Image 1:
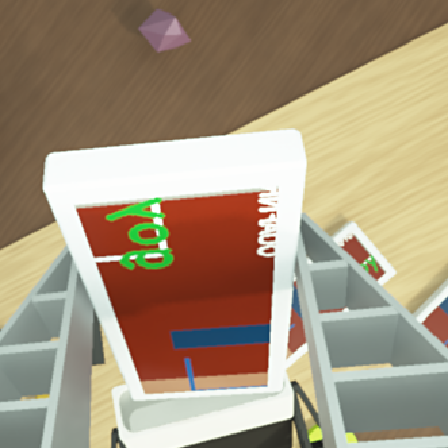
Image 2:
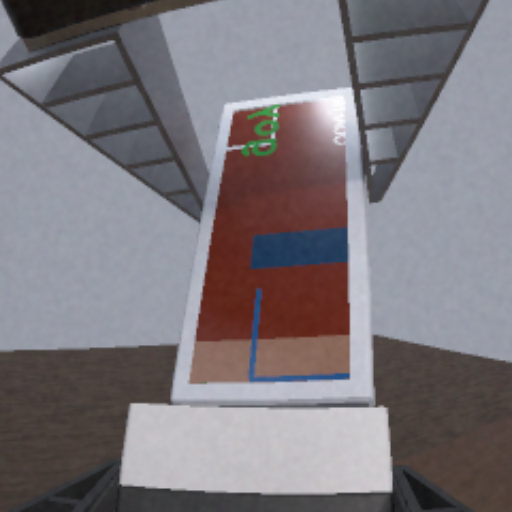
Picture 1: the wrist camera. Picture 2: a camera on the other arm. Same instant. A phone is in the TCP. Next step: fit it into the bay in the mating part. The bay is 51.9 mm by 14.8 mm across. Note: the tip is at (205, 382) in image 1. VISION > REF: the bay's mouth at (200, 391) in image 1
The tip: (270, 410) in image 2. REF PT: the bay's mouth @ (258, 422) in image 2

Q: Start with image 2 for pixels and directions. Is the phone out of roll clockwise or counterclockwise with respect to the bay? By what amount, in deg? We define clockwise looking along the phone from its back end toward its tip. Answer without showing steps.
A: 11 degrees clockwise

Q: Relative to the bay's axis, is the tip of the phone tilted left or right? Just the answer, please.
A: left

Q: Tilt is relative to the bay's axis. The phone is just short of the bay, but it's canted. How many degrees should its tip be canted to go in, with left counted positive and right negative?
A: -2°

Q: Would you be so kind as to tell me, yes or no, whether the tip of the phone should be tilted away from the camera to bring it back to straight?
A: No

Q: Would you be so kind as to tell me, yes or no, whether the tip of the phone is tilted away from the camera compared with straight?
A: Yes
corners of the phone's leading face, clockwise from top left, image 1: (134, 376), (276, 366), (279, 389), (134, 398)
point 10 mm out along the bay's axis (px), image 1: (196, 378)
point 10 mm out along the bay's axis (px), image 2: (260, 381)
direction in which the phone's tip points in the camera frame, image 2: [-0.04, 0.80, -0.60]
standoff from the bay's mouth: 3.2 mm
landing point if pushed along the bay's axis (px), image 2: (269, 423)
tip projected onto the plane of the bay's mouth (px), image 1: (206, 386)
